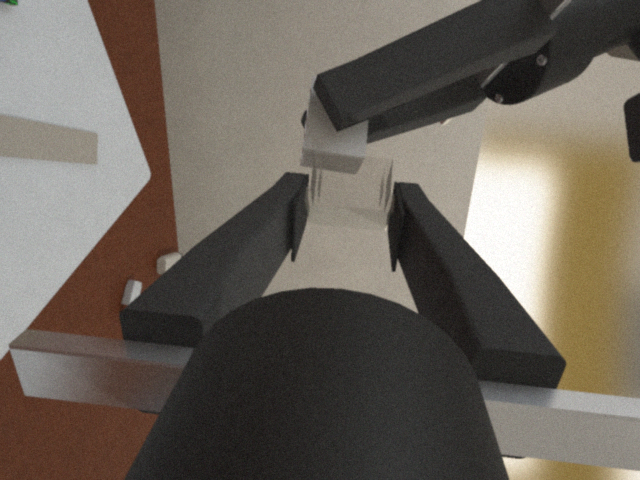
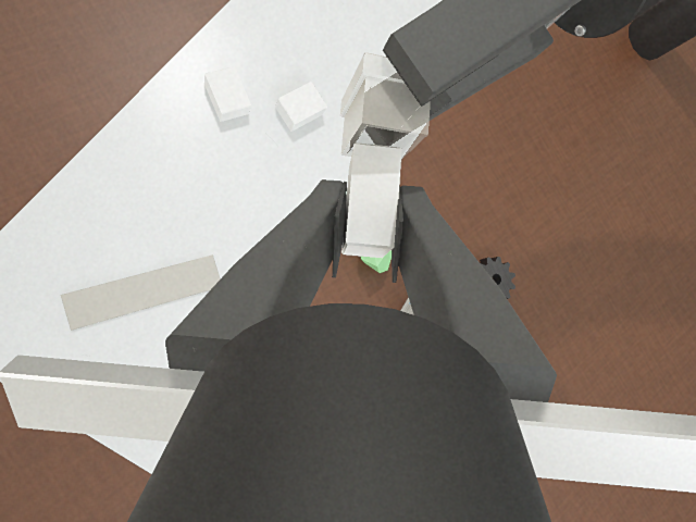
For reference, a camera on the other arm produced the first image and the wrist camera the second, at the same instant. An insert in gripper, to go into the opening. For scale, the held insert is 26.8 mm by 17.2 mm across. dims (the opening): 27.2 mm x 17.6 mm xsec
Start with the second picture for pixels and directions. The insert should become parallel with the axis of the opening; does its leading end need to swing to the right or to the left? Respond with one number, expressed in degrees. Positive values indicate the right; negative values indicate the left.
0

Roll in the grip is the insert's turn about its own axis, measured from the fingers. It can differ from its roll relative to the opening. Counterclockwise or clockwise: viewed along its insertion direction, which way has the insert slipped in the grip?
It has slipped clockwise in the grip.

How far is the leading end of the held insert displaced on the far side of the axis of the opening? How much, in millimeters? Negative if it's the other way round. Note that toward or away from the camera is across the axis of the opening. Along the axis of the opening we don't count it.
9

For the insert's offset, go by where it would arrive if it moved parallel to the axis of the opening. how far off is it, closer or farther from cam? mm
farther, 9 mm

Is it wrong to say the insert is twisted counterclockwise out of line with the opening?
No
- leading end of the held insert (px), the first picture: [331, 163]
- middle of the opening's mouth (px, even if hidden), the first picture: [352, 167]
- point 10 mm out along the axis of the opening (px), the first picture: [354, 147]
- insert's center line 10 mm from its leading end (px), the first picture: [333, 143]
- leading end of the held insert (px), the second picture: [373, 156]
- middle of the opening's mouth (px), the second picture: [381, 145]
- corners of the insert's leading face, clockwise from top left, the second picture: [356, 142], [399, 147], [388, 169], [351, 165]
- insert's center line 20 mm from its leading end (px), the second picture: [369, 207]
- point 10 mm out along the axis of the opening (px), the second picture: [379, 172]
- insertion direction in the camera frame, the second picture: [0.08, -0.99, 0.12]
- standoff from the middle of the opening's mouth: 1 mm
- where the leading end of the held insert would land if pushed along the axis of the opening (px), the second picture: [373, 154]
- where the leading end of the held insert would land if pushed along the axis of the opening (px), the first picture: [330, 165]

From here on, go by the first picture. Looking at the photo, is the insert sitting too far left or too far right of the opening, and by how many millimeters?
Too far left, 10 mm

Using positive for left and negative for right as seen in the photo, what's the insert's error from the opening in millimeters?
+10 mm
